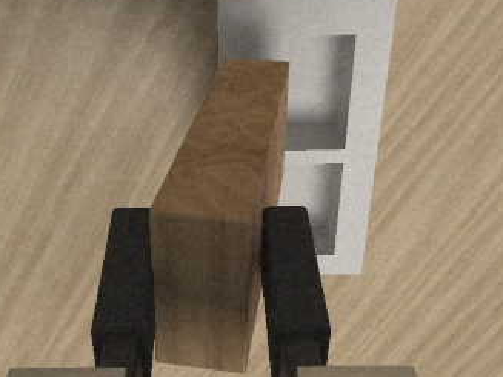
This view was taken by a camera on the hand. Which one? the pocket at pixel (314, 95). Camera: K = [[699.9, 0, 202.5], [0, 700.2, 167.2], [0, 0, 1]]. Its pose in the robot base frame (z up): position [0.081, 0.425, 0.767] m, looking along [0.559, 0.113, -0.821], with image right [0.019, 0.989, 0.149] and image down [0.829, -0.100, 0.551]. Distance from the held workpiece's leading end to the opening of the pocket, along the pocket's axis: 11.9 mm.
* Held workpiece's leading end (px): [254, 118]
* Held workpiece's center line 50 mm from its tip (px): [220, 229]
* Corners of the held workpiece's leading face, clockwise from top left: [224, 56], [289, 60], [283, 175], [223, 169]
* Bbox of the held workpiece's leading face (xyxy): [223, 56, 289, 175]
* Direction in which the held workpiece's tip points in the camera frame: [0.19, -0.47, 0.86]
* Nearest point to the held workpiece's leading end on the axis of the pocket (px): [320, 119]
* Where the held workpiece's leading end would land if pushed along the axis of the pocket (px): [252, 94]

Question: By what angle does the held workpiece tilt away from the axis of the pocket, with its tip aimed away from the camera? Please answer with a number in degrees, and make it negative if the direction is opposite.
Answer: 8

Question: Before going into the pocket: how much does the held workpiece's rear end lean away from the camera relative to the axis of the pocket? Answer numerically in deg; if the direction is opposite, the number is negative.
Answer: -8

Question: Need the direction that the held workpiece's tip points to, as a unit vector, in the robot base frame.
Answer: [0.10, 0.33, -0.94]

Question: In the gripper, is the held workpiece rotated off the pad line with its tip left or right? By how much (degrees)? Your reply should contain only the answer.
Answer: Right, 11°

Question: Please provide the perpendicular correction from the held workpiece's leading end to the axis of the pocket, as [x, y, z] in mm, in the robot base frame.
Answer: [0.6, 15.8, 2.4]

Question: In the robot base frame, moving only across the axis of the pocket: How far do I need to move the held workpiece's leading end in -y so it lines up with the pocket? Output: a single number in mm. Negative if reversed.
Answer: -15.8

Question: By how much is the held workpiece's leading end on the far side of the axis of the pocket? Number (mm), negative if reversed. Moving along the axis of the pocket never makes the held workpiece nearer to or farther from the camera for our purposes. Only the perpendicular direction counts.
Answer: -4.0

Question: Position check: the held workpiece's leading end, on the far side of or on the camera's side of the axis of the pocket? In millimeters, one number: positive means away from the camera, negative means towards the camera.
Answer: -4.0
